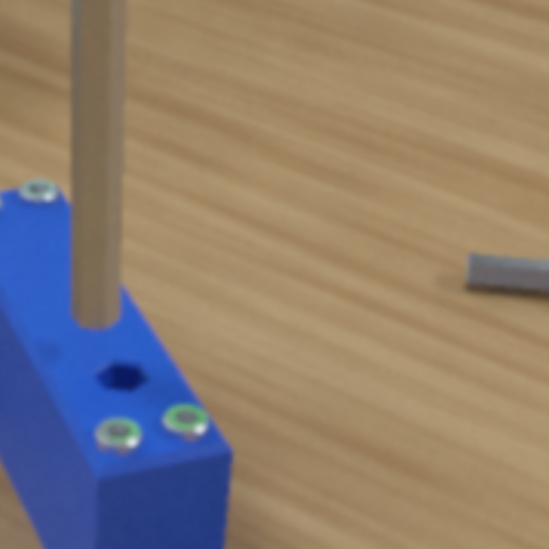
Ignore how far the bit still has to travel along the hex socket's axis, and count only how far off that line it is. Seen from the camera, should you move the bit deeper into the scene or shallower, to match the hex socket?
Shallower
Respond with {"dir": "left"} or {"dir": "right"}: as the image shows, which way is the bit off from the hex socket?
{"dir": "left"}
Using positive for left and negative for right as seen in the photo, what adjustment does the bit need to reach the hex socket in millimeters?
-4 mm
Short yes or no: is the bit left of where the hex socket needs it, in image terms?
Yes
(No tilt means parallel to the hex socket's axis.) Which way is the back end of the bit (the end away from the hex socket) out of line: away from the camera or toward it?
Away from the camera
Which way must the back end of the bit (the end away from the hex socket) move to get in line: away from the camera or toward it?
Toward it
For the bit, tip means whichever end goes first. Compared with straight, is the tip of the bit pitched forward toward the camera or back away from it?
The tip is pitched forward toward the camera.
